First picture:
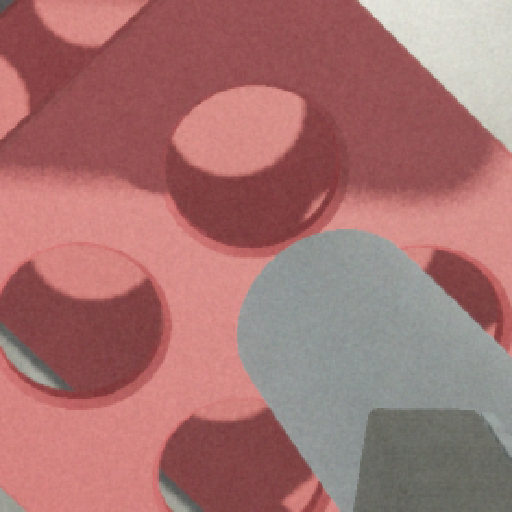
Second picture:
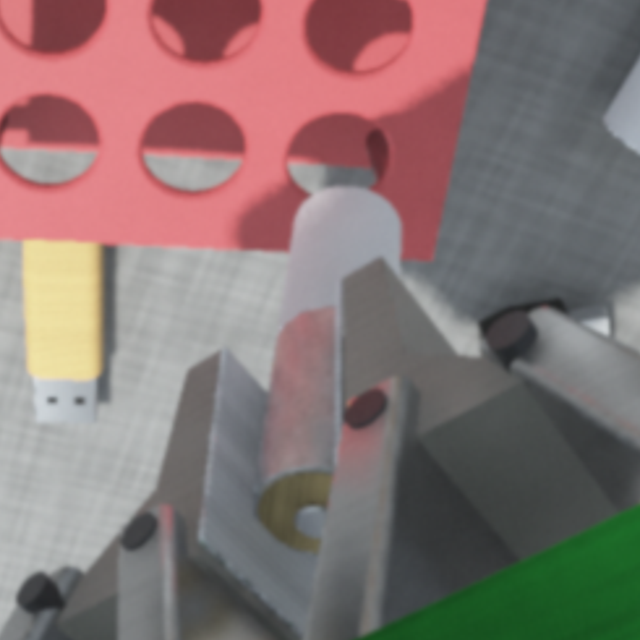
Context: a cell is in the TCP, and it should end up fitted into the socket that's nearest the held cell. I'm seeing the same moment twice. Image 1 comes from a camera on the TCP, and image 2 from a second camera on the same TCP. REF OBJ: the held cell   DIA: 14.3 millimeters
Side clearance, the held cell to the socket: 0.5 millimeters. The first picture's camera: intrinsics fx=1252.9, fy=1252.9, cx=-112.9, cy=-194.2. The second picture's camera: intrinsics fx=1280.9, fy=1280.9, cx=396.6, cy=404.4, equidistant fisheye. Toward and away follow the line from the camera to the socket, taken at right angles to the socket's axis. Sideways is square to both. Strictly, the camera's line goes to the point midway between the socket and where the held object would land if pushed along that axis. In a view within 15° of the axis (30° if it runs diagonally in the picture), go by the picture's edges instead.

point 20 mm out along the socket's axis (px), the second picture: [354, 231]
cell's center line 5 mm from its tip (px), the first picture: [364, 360]
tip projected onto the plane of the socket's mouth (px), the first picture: [256, 184]
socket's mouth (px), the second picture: [339, 160]
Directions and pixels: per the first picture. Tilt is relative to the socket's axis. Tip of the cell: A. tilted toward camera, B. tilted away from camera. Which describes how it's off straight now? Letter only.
A
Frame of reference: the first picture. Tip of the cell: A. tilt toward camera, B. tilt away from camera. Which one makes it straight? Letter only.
B
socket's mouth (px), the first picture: [254, 171]
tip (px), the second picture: [347, 228]
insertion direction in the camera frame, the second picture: [-0.14, -0.63, 0.76]
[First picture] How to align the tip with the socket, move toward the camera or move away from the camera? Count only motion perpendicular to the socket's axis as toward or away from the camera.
toward
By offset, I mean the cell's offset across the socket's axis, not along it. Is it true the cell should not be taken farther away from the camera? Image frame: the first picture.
Yes
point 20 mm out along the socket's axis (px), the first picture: [324, 297]
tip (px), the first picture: [328, 317]
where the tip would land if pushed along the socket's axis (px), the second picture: [333, 155]
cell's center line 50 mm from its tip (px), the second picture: [318, 515]
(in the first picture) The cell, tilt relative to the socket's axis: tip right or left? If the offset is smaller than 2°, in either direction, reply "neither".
left
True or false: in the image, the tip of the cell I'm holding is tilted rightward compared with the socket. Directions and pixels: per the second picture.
True
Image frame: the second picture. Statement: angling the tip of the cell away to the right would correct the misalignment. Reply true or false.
false
